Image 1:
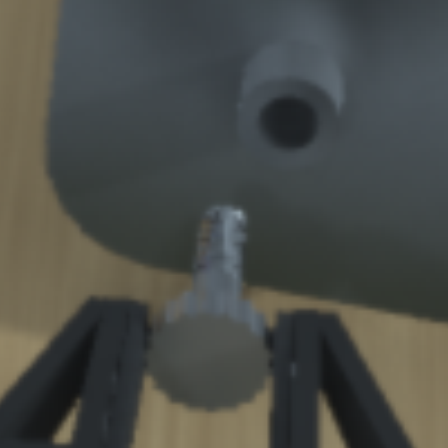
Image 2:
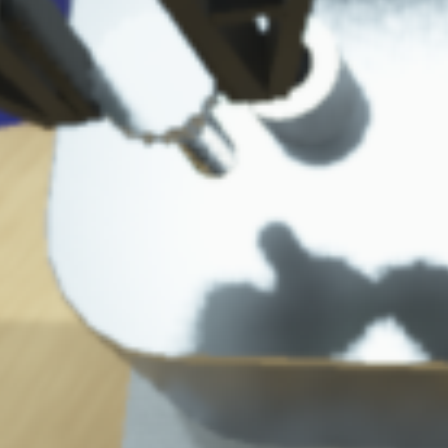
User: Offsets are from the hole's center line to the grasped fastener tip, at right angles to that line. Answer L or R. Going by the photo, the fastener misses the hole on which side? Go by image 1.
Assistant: L
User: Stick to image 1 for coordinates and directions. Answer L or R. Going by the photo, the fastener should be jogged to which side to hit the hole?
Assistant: R
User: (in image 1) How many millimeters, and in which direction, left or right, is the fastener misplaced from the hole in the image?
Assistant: 4.3 mm, left
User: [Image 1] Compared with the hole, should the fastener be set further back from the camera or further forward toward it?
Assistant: Further forward
